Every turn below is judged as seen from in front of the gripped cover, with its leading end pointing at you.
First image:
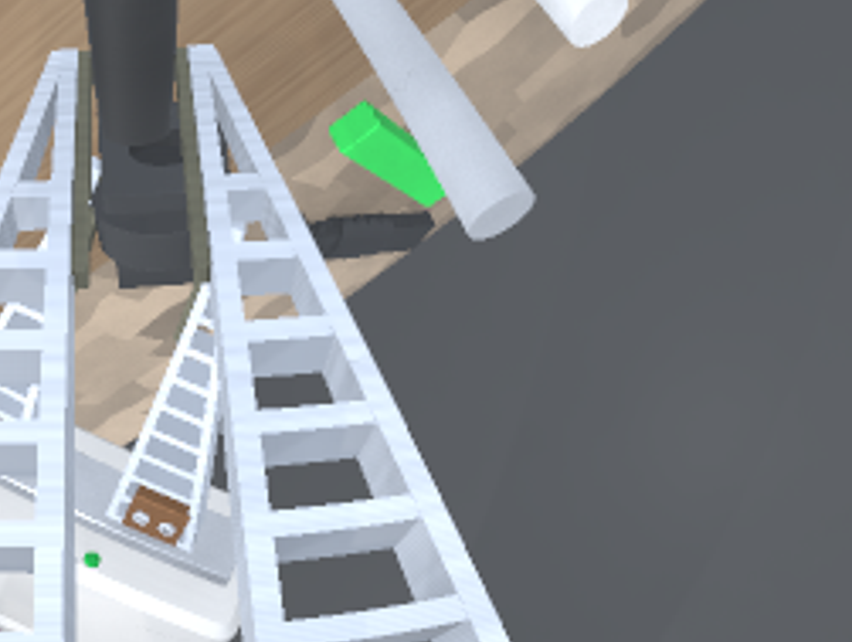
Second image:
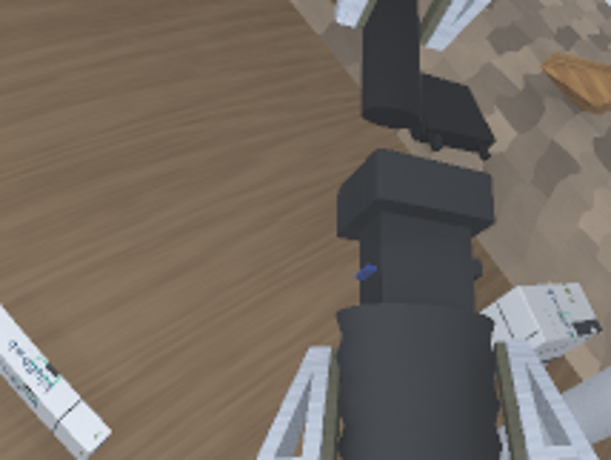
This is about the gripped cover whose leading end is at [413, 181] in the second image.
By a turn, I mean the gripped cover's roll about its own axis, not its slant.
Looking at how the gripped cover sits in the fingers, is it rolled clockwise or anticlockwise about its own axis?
anticlockwise
